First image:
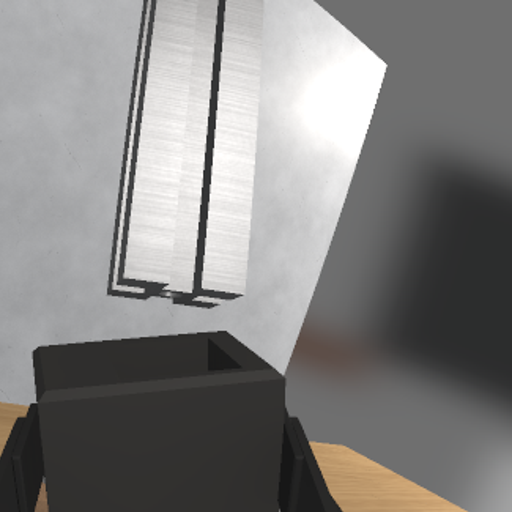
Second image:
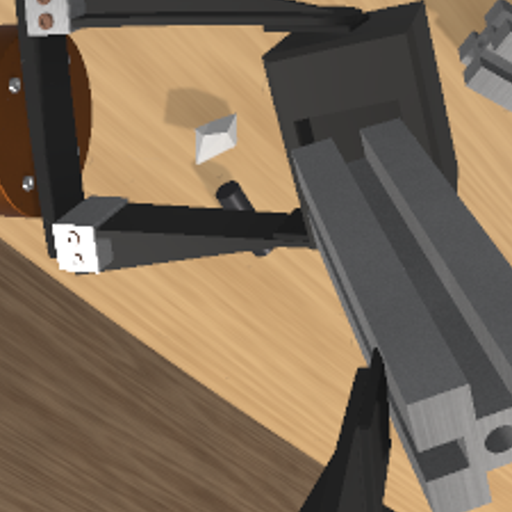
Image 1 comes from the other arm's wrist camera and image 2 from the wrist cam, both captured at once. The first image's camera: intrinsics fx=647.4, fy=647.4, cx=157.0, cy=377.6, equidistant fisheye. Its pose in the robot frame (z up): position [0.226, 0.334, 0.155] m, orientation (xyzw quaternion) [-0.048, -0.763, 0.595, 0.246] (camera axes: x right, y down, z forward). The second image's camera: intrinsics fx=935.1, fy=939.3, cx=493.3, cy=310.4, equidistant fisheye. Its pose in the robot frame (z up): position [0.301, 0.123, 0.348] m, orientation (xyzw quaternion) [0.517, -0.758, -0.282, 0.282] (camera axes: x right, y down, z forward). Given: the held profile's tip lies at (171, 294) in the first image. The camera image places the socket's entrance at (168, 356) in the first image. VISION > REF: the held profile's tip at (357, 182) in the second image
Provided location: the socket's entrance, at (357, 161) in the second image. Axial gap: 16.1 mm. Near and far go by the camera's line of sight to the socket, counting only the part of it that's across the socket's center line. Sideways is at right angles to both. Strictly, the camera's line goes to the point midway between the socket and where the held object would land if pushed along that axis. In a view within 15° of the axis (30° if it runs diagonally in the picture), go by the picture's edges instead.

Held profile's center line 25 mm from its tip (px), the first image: (180, 203)
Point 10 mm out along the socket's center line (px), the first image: (167, 319)
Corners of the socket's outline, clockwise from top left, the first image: (102, 346), (207, 337), (243, 367), (120, 379)
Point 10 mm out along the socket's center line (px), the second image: (352, 172)
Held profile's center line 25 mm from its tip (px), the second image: (380, 224)
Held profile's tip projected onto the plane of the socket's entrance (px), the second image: (364, 165)
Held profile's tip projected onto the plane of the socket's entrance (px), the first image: (172, 354)
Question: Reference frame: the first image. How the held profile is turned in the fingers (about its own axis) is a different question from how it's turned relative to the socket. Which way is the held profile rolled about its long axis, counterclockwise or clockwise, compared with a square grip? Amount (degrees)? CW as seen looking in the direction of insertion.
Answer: 8° counterclockwise
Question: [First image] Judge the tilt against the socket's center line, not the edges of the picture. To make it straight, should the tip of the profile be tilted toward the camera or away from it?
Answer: The tip should be tilted 21° away from the camera.
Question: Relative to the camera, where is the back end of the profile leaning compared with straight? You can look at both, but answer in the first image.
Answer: Away from the camera
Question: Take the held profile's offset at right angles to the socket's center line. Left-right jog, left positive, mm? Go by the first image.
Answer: 1.1 mm
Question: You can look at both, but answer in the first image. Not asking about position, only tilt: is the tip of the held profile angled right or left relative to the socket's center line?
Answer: Left
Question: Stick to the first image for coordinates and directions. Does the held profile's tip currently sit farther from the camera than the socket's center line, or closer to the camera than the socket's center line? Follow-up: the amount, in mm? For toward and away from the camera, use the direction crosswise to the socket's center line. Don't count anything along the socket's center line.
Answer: 1.9 mm farther
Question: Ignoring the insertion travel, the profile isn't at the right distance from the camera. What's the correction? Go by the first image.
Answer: Bring it closer to the camera.
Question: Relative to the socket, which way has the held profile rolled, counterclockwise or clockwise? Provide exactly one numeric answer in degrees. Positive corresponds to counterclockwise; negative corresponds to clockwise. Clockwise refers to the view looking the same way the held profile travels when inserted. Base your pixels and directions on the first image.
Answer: -1
